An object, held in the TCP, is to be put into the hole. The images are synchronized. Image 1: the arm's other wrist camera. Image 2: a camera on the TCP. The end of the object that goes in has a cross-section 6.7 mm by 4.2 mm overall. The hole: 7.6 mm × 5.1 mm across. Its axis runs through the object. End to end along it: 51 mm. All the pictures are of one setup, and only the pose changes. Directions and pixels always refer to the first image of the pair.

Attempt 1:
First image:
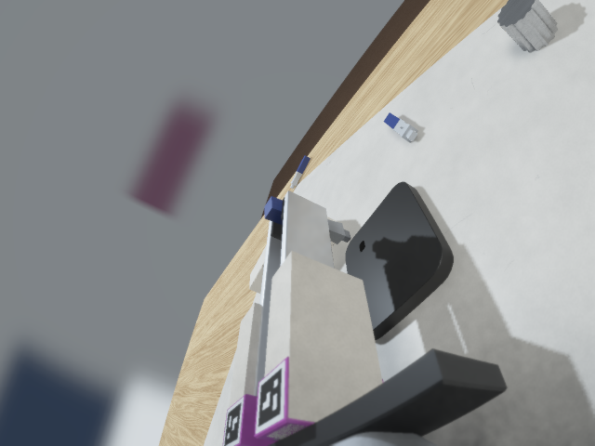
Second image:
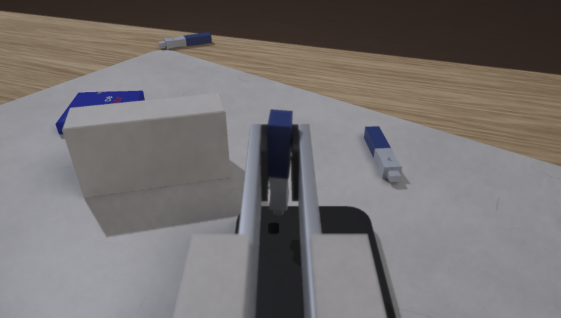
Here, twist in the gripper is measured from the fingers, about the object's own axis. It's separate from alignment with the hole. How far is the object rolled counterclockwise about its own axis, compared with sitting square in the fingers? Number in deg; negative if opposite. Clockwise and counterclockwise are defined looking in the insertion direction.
-6
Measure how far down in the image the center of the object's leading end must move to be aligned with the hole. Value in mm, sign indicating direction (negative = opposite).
1
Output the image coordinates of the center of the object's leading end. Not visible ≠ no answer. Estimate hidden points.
(347,236)

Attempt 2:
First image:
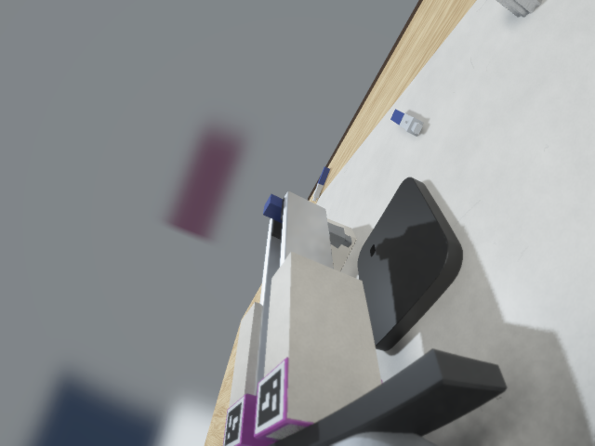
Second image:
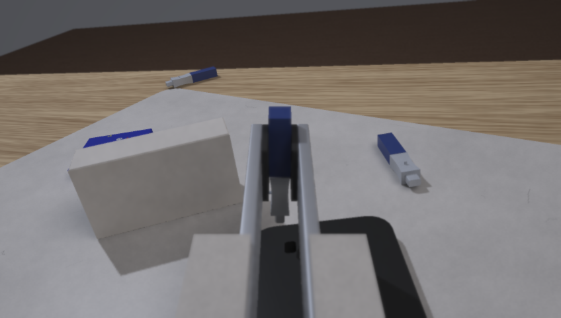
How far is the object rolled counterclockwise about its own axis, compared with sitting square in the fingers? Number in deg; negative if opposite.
0
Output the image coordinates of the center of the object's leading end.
(349,242)

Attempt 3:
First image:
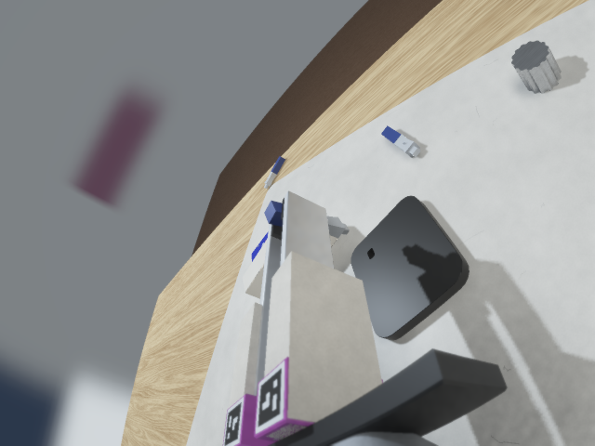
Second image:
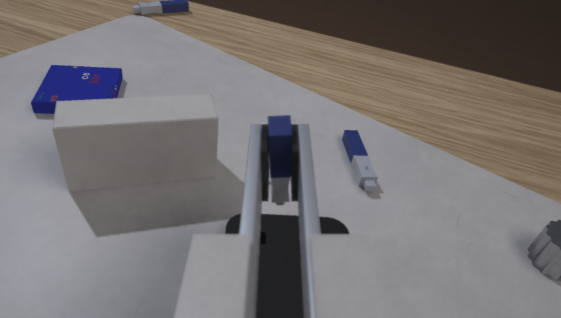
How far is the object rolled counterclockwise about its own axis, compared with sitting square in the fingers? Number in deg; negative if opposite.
3
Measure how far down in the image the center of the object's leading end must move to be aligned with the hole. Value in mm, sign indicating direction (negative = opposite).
5
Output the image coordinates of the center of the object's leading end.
(345,229)
